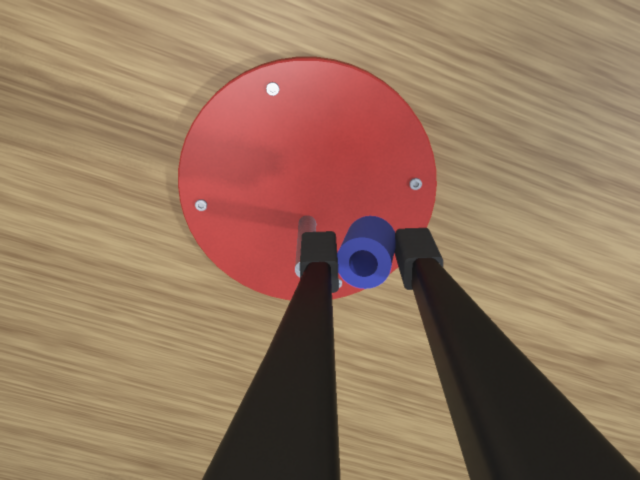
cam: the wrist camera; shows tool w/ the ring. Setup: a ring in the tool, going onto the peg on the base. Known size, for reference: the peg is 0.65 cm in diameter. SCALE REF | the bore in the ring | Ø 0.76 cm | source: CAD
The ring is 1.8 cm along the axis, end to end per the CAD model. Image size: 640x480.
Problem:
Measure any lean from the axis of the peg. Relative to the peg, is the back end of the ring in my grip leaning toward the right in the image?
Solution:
No

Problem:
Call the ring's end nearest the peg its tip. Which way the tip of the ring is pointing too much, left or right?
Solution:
It points too much to the right.

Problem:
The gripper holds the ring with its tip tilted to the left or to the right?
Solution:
The tip is tilted to the right.

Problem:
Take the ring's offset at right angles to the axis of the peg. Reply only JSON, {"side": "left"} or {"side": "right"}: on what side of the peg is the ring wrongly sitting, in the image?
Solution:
{"side": "right"}

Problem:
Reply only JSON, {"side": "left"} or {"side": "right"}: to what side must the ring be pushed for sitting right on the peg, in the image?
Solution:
{"side": "left"}

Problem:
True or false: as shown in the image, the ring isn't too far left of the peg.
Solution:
True

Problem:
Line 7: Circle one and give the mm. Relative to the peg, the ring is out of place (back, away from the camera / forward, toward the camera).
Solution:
Forward, toward the camera, 11.5 mm

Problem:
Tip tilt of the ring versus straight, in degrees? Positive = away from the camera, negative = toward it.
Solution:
+6°

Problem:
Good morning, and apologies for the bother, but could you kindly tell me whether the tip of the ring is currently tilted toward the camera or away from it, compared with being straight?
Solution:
Away
